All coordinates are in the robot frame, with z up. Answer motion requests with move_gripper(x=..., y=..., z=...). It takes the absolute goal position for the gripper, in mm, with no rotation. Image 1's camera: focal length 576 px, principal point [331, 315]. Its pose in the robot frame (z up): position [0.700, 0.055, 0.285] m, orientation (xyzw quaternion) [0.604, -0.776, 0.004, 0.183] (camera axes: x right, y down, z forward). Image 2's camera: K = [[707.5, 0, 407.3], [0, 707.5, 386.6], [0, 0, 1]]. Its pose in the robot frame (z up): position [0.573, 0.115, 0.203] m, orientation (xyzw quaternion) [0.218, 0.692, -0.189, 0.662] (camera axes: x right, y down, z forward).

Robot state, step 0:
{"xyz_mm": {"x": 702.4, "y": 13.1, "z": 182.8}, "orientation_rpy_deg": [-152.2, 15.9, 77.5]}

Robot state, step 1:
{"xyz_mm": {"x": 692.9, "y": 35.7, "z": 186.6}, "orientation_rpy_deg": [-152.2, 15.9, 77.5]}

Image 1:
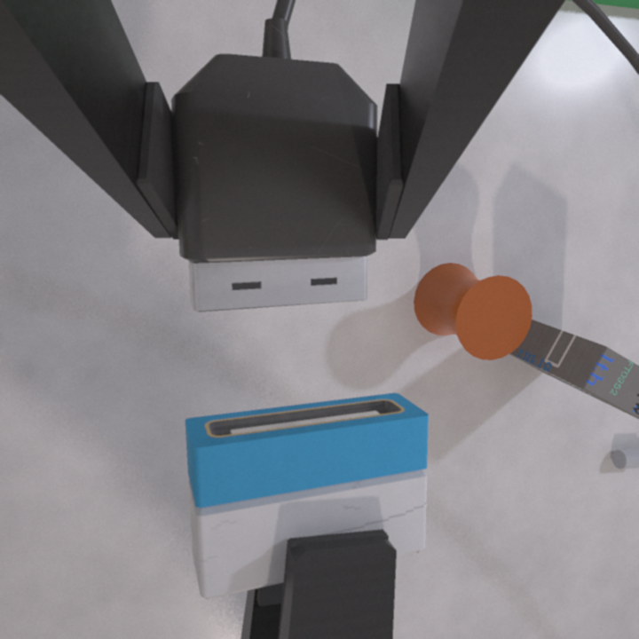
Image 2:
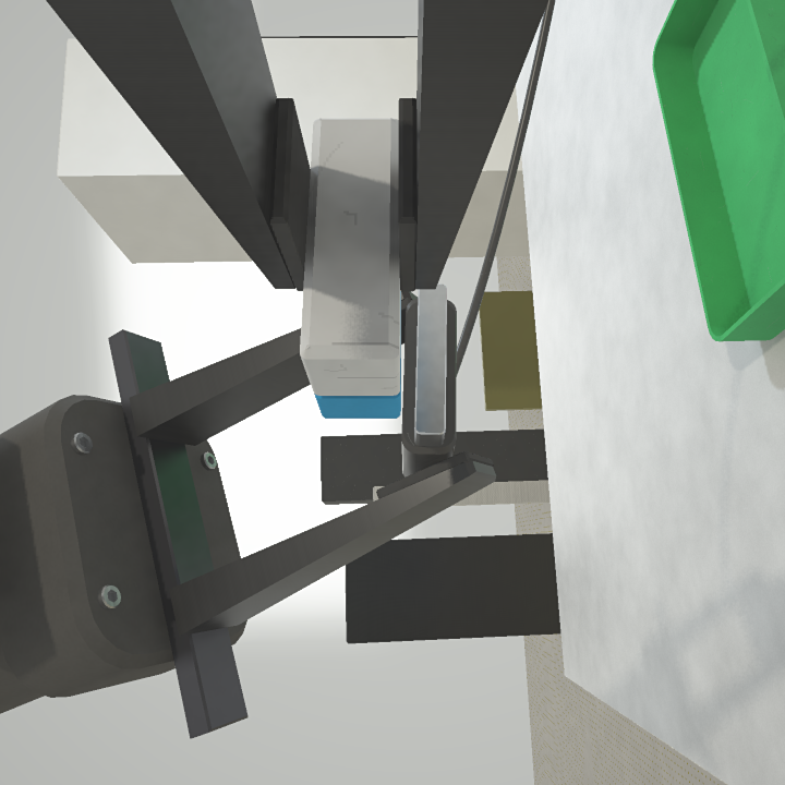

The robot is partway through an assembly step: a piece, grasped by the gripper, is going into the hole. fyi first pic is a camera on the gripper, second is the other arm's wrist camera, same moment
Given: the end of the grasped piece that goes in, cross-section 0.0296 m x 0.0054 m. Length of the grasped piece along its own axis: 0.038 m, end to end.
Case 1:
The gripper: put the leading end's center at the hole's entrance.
move_gripper(x=677.4, y=37.8, z=198.5)
